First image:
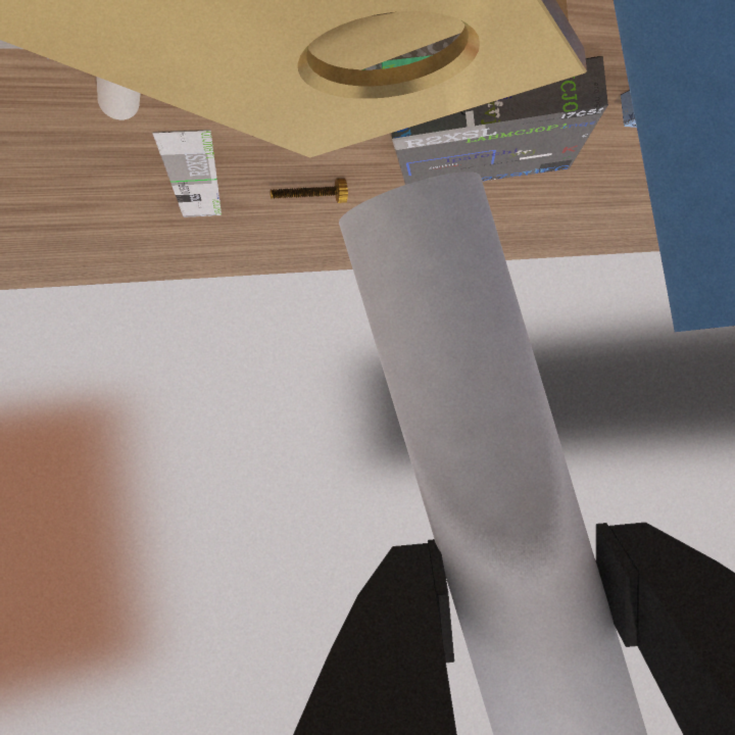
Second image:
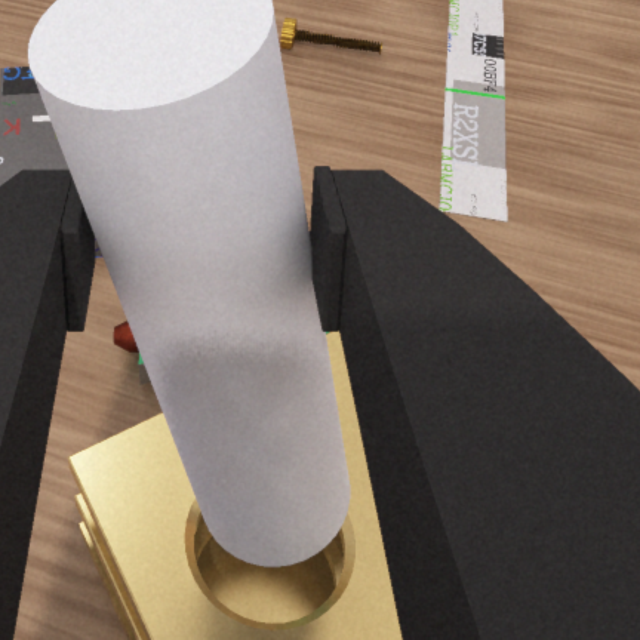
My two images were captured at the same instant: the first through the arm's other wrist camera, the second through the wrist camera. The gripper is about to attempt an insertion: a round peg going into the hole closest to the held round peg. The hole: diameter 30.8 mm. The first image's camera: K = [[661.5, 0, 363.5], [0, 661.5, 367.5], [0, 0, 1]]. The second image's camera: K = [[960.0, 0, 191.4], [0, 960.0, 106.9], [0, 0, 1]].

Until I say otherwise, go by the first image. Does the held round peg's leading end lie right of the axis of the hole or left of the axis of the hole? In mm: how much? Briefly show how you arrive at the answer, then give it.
Tip at [409, 201], hole at [388, 60]
Gap along the axis ≈ 27.8 mm
Pushed straight in, it lands at [393, 51]
Its miss has a component of 5.8 px right
Scale that way ≈ 5.36 px/mm
Offset = 5.8 / 5.36 = 1.1 mm
Final answer: 1.1 mm right
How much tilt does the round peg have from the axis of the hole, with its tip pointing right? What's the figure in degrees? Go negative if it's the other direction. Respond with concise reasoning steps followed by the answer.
Tip at [409, 201]
50 mm back along its center line: [486, 460]
If it were straight, that would be at [438, 470]
The difference has a component of 49.9 px right
At about 5.44 px/mm, that's 49.9 / 5.44 = 9.2 mm
Its rear end leans asin(9.2 / 50) = 11° that way, so its tip points left
Final answer: -11
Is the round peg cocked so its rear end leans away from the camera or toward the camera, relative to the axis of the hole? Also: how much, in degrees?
1 degree away
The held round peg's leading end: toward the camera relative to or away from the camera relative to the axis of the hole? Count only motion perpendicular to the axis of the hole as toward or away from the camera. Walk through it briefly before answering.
The first image: tip at [409, 201], hole at [388, 60]
The second image: tip at [274, 489], hole at [269, 538]
Let g be the gap along the axis, d the offset away from the first image's camera, and s the offset to the right in the first image
s ≈ 1.1 mm
In the first image it looks 24.0 mm out along the axis: 0.91 g + 0.41 d = 24.0
In the second image it looks 8.1 mm out along the axis: 0.4 g + 0.89 d - 0.21 s = 8.1
Solving: g = 27.8 mm, d = -3.1 mm
Final answer: Toward
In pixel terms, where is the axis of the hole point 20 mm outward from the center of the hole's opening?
[399, 165]
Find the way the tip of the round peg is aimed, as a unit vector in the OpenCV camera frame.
[-0.29, -0.96, -0.01]
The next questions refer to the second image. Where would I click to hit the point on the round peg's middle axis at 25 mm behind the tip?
[254, 416]
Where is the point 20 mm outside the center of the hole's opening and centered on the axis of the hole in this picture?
[275, 491]
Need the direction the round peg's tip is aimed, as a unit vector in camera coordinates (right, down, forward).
[0.18, 0.74, 0.65]
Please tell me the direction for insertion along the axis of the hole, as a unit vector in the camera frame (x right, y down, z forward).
[0.00, 0.74, 0.67]
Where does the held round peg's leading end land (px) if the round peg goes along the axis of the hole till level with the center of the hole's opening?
[266, 555]
